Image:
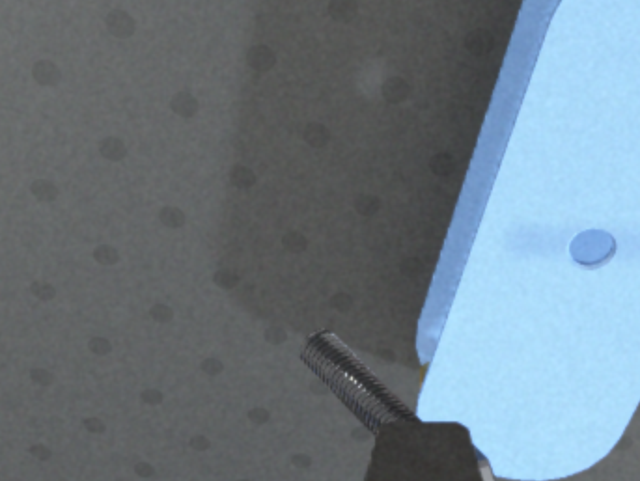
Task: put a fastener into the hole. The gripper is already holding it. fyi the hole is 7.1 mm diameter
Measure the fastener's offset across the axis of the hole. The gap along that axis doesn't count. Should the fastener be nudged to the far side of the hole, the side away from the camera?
Yes

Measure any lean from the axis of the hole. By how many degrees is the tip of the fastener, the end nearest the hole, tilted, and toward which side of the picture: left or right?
34.3° to the left

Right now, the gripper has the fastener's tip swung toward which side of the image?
Left

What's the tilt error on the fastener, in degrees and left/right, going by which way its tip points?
34.3° left

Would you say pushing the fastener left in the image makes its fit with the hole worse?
Yes

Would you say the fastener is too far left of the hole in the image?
Yes

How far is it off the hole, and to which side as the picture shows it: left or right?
42.0 mm to the left
